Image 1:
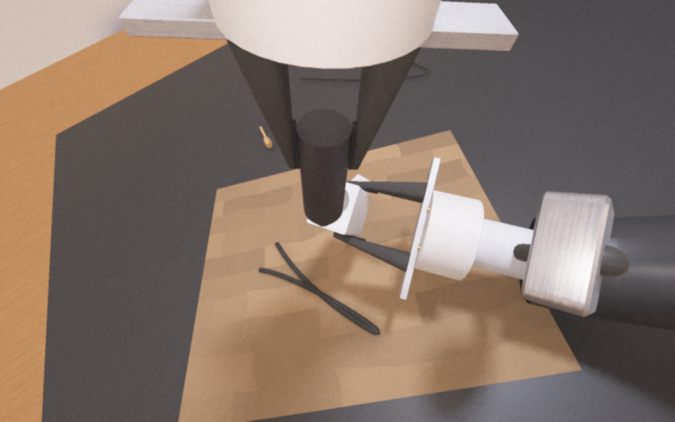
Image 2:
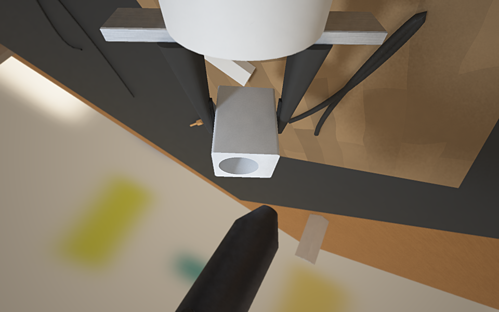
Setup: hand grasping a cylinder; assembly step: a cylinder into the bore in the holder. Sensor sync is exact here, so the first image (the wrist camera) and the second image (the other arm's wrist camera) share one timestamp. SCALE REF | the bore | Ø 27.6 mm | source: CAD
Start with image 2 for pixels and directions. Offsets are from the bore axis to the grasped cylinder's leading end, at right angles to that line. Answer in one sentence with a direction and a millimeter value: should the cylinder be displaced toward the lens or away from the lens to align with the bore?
It should be displaced 6.9 mm away from the lens.

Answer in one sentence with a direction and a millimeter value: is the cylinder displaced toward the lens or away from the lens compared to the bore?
It is displaced 6.9 mm toward the lens.

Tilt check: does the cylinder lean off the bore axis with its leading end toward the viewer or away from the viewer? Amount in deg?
Away, 13°

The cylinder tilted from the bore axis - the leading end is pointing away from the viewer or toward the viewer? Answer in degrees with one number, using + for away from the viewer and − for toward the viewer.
13

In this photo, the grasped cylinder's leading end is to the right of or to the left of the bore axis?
Right

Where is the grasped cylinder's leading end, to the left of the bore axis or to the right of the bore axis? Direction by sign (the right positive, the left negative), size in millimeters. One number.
19.3

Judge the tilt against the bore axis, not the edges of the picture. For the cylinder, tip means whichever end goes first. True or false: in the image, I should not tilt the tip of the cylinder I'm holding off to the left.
False

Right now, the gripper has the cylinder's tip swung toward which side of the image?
Right
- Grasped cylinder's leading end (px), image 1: (323, 220)
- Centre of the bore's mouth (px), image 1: (333, 200)
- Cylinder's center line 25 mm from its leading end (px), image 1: (323, 201)
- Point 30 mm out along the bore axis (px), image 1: (321, 194)
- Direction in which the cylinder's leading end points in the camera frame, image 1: [-0.05, 0.55, 0.83]
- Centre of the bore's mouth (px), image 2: (238, 166)
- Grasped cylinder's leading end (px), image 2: (269, 211)
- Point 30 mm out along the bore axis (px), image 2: (237, 210)
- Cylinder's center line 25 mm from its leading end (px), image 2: (247, 249)
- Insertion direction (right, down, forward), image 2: [0.00, -0.88, 0.47]
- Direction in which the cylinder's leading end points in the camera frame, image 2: [0.51, -0.65, 0.57]
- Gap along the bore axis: 32.3 mm
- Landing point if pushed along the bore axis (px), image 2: (267, 161)
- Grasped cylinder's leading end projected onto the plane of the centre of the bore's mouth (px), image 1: (336, 223)
